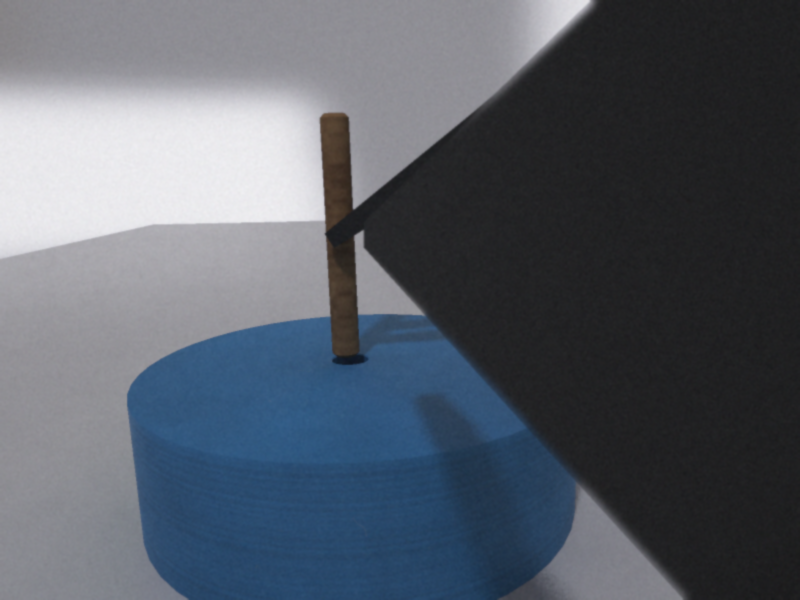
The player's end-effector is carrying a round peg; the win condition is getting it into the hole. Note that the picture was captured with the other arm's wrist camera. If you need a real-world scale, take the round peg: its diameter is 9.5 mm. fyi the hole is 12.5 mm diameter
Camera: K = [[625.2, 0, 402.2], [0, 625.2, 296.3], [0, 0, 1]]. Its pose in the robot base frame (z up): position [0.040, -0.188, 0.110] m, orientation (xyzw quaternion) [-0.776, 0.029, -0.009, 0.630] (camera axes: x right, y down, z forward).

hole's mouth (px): (350, 358)
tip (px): (346, 355)
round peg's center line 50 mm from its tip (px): (338, 209)
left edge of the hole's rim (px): (332, 359)
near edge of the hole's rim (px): (350, 364)
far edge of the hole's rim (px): (349, 353)
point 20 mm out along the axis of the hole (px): (347, 302)
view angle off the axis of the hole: 73°
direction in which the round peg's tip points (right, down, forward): [0.03, 0.98, 0.21]
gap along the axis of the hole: 0.13 cm
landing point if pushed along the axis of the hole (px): (346, 358)

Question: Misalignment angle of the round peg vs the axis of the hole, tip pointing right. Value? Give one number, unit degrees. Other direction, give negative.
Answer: 0

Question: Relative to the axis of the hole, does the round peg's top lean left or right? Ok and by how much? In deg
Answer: 0°

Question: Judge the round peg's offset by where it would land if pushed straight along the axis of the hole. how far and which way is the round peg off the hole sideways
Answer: 1.3 mm left

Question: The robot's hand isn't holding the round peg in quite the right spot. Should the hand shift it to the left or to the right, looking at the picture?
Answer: It should shift it to the right.

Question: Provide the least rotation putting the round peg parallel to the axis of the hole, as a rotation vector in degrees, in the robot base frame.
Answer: [0, 0, 0]

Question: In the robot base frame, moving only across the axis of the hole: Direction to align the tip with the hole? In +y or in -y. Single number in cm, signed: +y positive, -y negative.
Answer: -0.03

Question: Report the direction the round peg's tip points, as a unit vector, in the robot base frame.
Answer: [0.01, 0.00, -1.00]

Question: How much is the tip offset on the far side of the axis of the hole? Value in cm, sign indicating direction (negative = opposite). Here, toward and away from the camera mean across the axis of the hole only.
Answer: 0.04

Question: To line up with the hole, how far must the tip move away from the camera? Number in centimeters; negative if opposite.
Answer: -0.04
